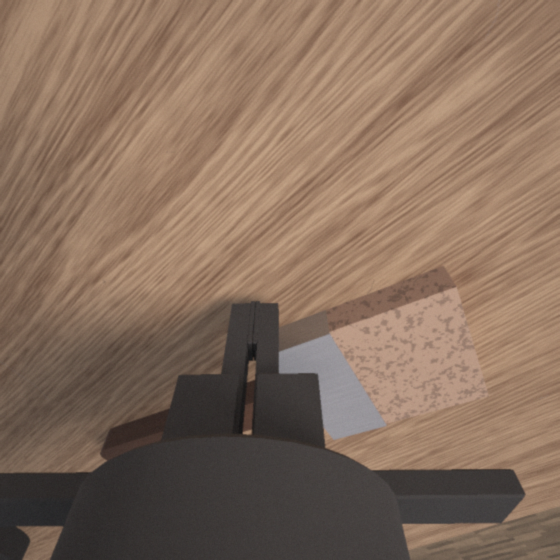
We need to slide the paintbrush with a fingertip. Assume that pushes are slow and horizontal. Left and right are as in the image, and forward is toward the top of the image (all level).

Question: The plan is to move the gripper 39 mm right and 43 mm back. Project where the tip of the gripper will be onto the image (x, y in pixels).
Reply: (349, 383)

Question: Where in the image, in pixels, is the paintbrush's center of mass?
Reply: (312, 386)

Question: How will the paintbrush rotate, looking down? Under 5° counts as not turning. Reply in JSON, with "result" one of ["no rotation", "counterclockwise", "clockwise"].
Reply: {"result": "clockwise"}
